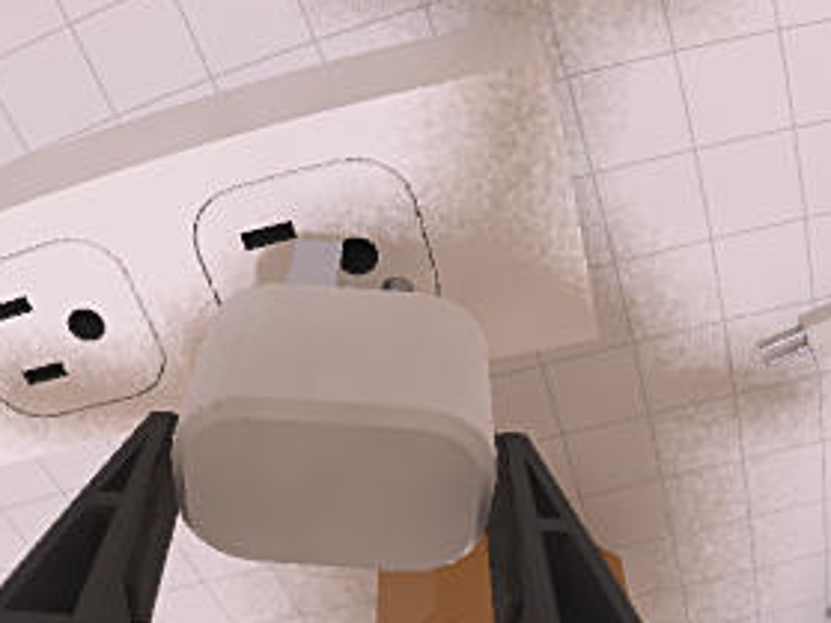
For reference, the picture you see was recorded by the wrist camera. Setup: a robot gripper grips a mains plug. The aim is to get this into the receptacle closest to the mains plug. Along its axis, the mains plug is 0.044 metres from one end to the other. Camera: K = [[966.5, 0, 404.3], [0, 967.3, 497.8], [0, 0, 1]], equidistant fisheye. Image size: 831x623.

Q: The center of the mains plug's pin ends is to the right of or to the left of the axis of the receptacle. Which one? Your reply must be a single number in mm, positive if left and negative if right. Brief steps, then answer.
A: Tip at (355,286), receptacle at (316,265)
Gap along the axis ≈ 2.9 mm
Pushed straight in, it lands at (356,276)
Its miss has a component of 40.8 px right
Scale that way ≈ 7.05 px/mm
Offset = 40.8 / 7.05 = 5.8 mm
Final answer: -5.8
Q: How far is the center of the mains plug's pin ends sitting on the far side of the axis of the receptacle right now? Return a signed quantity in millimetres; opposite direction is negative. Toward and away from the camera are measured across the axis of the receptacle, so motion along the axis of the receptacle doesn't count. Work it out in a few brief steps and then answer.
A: Tip at (355,286), receptacle at (316,265)
Gap along the axis ≈ 2.9 mm
Pushed straight in, it lands at (356,276)
Its miss has a component of 4.9 px to the far side
Scale that way ≈ 6.09 px/mm
Offset = 4.9 / 6.09 = 0.8 mm
Final answer: 0.8
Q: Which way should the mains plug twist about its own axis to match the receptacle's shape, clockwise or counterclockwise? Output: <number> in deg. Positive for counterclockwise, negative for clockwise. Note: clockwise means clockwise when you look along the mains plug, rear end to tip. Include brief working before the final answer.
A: Across its tip, its midline runs from (296,282) to (413,290)
Matched to the receptacle, that would run from (299,299) to (412,273)
So it's rolled about 19° clockwise
Final answer: 19
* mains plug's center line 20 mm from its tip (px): (345,368)
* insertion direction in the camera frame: [0.02, -0.68, 0.73]
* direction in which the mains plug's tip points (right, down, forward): [0.02, -0.68, 0.73]
